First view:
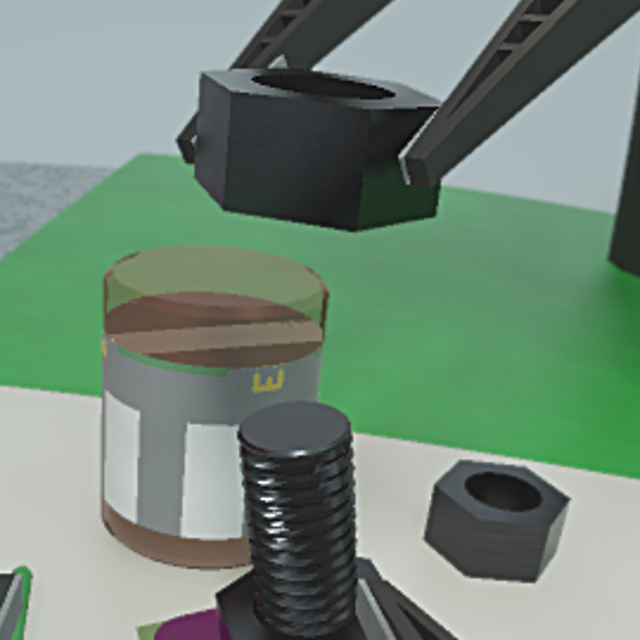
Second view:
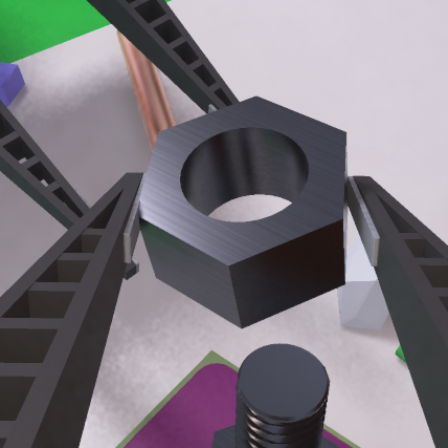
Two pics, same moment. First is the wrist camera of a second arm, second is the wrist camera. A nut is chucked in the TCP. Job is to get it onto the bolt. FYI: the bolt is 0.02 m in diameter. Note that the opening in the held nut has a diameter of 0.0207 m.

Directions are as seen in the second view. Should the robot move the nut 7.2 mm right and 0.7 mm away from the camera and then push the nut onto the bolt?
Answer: Not yet. Swing the nut's tail end 7 degrees right and 8 degrees away from the camera, pivoting on its leading end. Then make that move, and guide it straight on.
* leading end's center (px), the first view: [312, 196]
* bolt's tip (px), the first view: [294, 425]
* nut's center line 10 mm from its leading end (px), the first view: [319, 132]
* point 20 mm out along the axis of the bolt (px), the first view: [284, 315]
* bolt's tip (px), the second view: [283, 378]
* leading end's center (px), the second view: [254, 238]
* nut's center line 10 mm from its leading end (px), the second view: [248, 201]
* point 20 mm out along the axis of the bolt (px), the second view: [288, 315]
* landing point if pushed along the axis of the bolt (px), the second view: [248, 378]
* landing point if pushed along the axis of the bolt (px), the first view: [330, 434]
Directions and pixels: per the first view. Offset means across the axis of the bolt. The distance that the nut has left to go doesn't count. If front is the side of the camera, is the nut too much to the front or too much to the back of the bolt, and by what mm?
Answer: Too much to the front, 4.2 mm.
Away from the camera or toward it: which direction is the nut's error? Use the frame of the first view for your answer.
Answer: Toward the camera.
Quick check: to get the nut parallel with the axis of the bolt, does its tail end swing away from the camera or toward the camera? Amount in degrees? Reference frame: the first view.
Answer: 1 degree toward
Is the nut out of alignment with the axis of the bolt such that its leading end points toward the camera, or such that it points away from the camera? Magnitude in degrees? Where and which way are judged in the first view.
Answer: 1 degree toward
